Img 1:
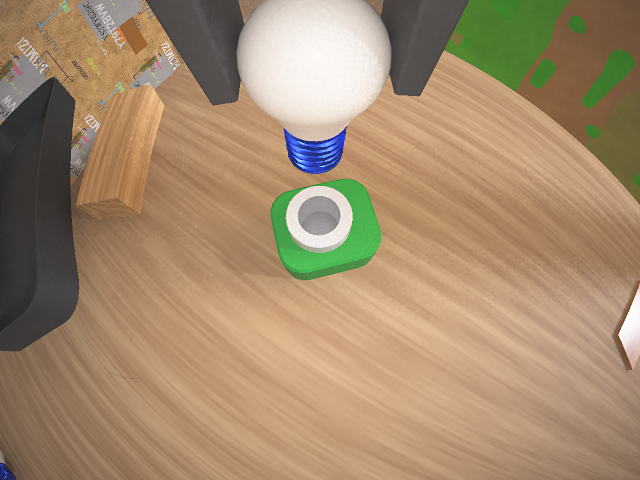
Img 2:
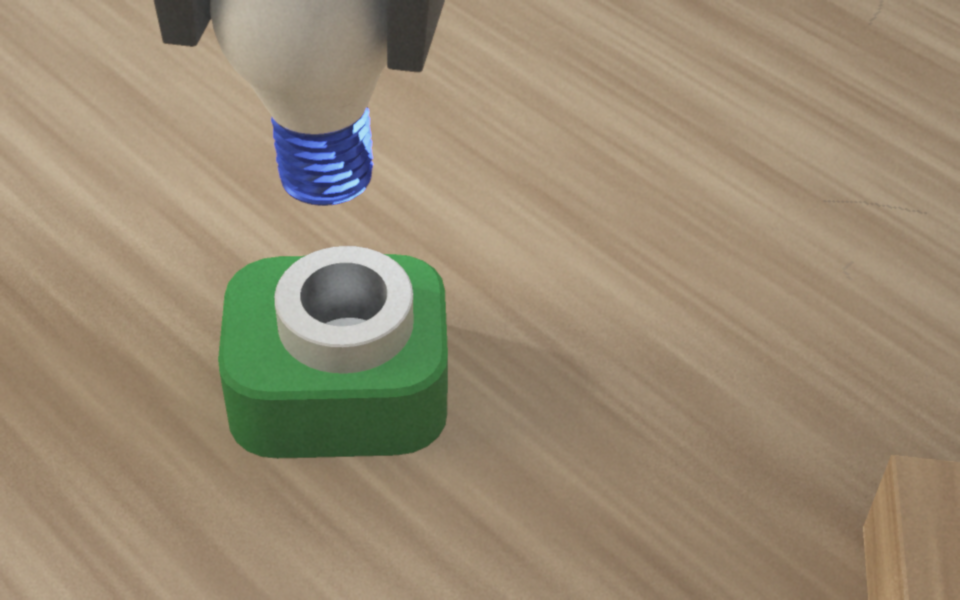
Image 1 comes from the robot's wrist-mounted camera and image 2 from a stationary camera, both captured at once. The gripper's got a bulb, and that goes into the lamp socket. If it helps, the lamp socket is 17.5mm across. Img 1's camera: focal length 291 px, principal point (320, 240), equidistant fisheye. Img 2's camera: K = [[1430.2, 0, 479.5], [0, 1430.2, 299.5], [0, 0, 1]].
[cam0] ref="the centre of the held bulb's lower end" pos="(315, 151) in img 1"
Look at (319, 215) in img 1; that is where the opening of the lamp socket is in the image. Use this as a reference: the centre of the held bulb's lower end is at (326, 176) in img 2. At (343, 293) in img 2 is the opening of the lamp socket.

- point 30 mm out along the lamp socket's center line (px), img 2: (335, 183)
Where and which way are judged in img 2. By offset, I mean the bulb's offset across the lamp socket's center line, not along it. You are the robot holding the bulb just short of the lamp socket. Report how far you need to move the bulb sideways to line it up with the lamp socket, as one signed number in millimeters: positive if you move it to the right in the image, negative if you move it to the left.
+1.6 mm
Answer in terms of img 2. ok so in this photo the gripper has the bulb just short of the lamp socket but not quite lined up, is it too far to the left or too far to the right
too far to the left
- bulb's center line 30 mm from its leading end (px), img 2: (311, 38)
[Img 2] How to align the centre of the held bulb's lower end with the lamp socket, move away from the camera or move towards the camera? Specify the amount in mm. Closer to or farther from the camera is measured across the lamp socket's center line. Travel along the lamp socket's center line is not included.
away, 5.7 mm
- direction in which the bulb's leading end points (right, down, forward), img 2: [0.00, 0.69, 0.73]
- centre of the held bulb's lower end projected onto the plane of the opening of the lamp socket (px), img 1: (318, 201)
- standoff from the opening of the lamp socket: 37.0 mm
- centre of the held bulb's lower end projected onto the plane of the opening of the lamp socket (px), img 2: (337, 315)
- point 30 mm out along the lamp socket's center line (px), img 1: (316, 179)
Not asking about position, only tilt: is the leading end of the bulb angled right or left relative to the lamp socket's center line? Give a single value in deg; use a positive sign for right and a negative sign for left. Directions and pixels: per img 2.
1
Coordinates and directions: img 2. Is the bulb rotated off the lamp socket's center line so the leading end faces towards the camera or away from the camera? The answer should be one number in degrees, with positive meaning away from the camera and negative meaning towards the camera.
-1
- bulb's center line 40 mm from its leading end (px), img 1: (313, 40)
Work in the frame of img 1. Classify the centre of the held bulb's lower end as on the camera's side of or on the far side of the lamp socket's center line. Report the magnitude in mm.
far side, 5.9 mm
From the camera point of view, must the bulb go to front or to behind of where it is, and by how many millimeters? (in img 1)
To front, 5.9 mm
